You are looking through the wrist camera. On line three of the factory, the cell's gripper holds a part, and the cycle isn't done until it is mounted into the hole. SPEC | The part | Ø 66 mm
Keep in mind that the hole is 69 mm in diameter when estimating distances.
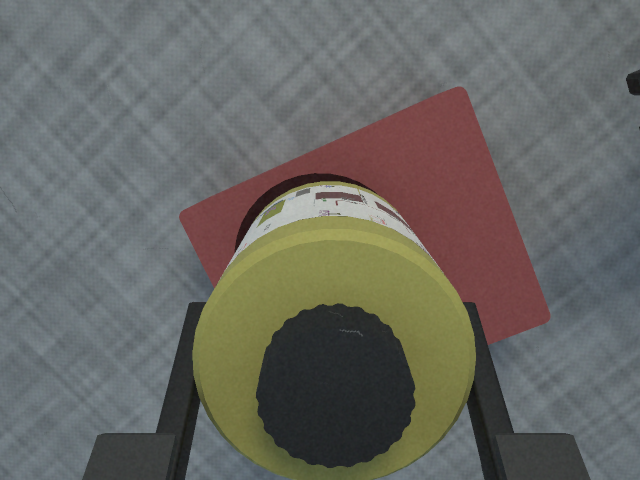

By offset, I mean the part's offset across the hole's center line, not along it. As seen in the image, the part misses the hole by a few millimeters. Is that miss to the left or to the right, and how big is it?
To the right, 3.8 mm

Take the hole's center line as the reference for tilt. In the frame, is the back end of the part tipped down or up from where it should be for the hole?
down

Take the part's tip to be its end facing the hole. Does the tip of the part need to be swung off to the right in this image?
Yes.

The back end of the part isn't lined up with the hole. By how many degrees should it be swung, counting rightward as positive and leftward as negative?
-3°
